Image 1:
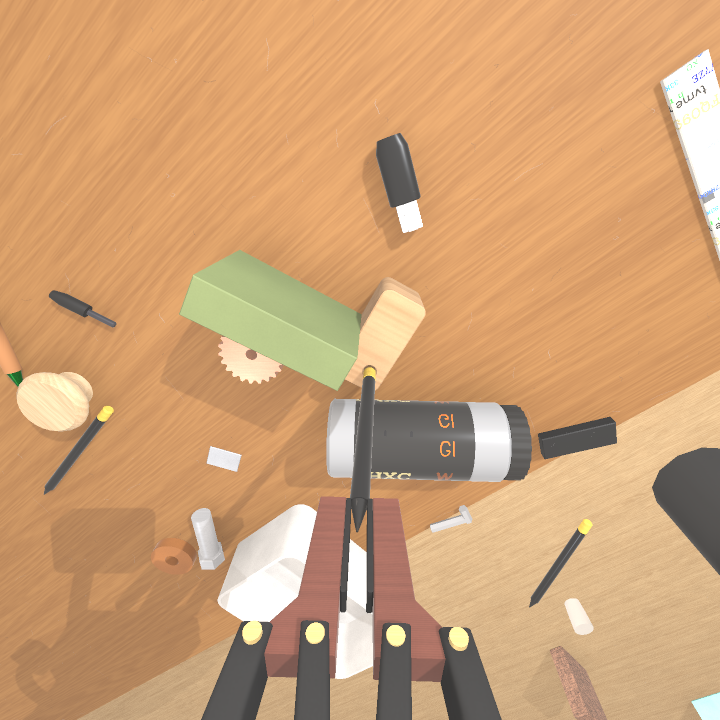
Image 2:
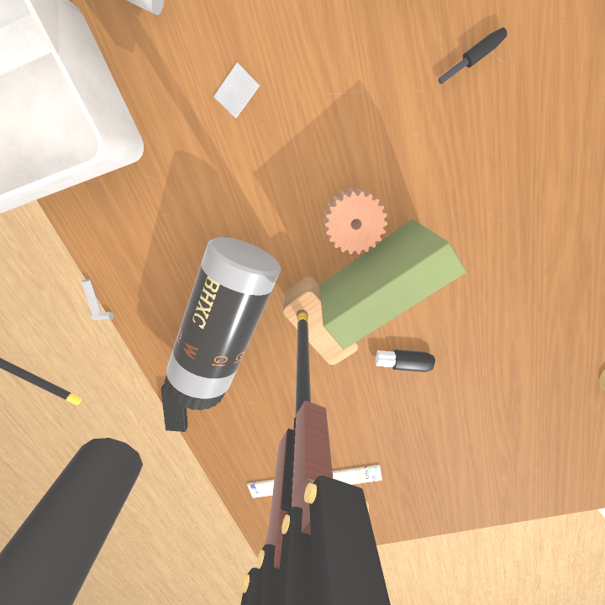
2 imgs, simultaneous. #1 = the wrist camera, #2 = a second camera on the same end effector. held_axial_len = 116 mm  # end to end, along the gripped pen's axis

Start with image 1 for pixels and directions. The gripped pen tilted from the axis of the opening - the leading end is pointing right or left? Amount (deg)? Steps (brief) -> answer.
Leading end at [369, 372]
50 mm back along its center line: [366, 418]
If it were straight, that would be at [368, 419]
The difference has a component of 2.6 px left
At about 2.06 px/mm, that's 2.6 / 2.06 = 1.3 mm
Its rear end leans asin(1.3 / 50) = 1° that way, so its leading end points right
Answer: 1° right
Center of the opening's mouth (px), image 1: [369, 371]
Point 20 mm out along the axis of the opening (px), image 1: [369, 388]
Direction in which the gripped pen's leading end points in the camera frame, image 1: [0.05, -0.42, 0.91]
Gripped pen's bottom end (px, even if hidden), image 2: [302, 316]
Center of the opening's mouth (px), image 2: [302, 315]
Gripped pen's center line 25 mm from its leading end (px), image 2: [302, 333]
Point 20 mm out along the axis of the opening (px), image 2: [301, 328]
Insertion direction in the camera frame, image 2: [0.01, -0.42, 0.91]
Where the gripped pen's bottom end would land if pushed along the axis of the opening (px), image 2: [302, 315]
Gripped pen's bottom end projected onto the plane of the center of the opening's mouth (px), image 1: [369, 370]
